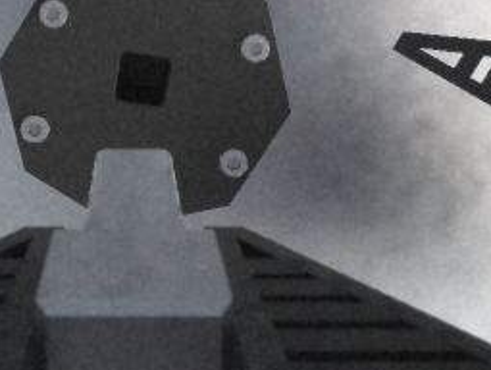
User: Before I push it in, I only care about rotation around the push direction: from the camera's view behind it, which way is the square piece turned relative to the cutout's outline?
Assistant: Counterclockwise
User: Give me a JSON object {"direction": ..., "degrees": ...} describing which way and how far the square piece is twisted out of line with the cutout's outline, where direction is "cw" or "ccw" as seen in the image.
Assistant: {"direction": "ccw", "degrees": 10}
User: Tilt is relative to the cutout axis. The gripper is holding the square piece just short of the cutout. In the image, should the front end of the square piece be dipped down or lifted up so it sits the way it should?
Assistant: up
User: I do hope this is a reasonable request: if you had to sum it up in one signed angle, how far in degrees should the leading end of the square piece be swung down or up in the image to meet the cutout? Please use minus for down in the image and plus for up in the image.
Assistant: +3°
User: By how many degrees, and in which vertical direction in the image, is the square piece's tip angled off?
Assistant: 3° down
